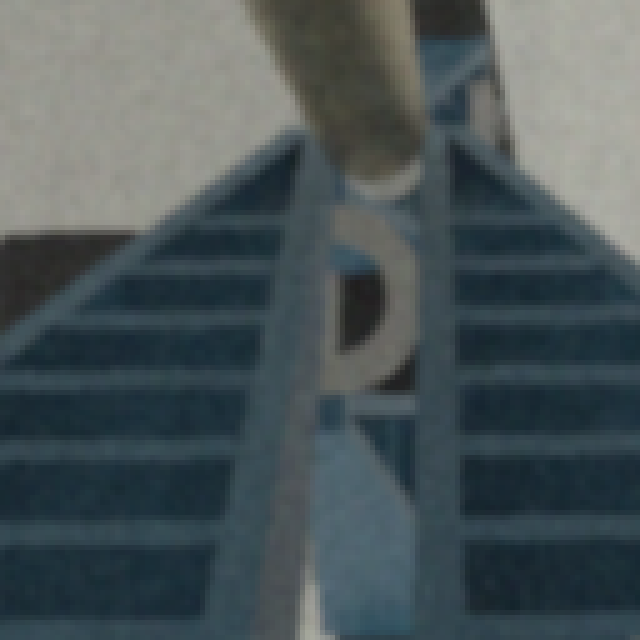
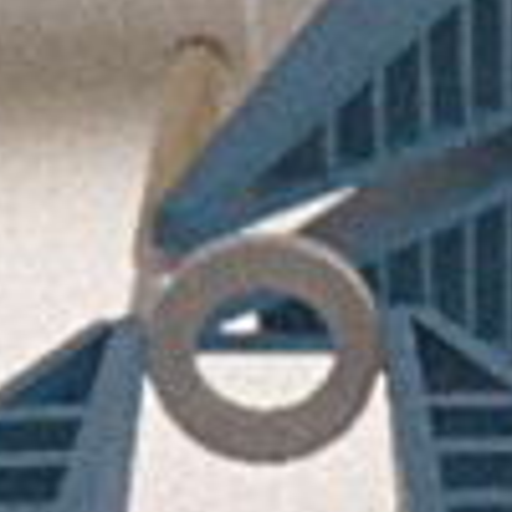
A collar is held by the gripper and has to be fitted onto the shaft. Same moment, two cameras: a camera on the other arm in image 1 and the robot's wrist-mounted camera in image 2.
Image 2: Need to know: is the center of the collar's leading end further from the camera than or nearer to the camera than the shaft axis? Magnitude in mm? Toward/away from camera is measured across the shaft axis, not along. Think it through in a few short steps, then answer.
Leading end at x=264, y=340, shaft at x=162, y=314
Gap along the axis ≈ 30.0 mm
Pushed straight on, it lands at x=264, y=245
Its miss has a component of 77.0 px nearer to the camera
Scale that way ≈ 10.25 px/mm
Offset = 77.0 / 10.25 = 7.5 mm
Answer: Nearer, 7.5 mm

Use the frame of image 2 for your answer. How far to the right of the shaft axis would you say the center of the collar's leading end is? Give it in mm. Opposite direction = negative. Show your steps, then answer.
Leading end at x=264, y=340, shaft at x=162, y=314
Gap along the axis ≈ 30.0 mm
Pushed straight on, it lands at x=264, y=245
Its miss has a component of 96.6 px to the right
Scale that way ≈ 10.76 px/mm
Offset = 96.6 / 10.76 = 9.0 mm
Answer: 9.0

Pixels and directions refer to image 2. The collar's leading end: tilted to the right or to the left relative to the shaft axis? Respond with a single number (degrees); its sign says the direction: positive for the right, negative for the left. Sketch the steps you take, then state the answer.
Leading end at x=264, y=340
10 mm back along its center line: x=261, y=378
If it were straight, that would be at x=265, y=379
The difference has a component of 3.7 px to the left
At about 13.13 px/mm, that's 3.7 / 13.13 = 0.3 mm
Its back end leans asin(0.3 / 10) = 2° that way, so its leading end points to the right
Answer: 2
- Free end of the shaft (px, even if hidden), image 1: x=383, y=161
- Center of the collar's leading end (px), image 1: x=330, y=297
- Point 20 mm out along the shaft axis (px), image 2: x=152, y=381
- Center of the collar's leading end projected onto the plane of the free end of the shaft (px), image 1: x=308, y=275

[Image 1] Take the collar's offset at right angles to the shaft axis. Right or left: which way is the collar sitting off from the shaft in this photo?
left

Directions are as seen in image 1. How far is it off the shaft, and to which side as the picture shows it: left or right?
6.4 mm to the left
